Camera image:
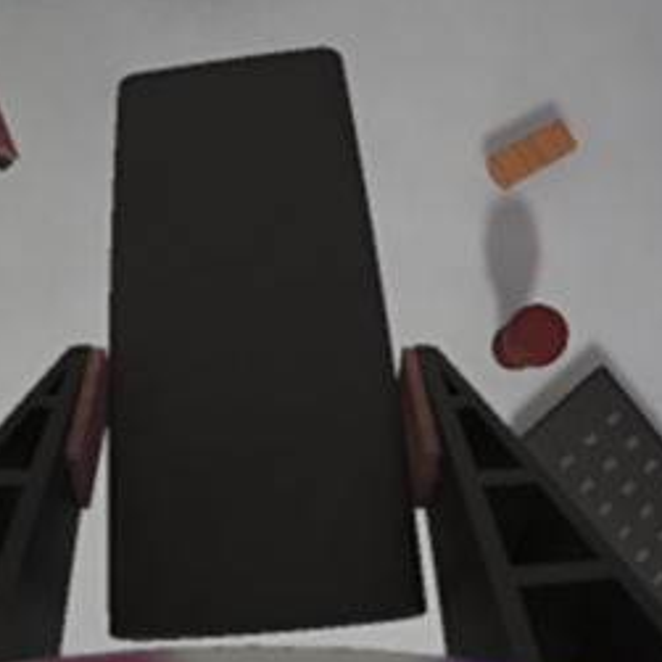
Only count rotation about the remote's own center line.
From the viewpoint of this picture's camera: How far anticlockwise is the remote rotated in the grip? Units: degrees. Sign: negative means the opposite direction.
8
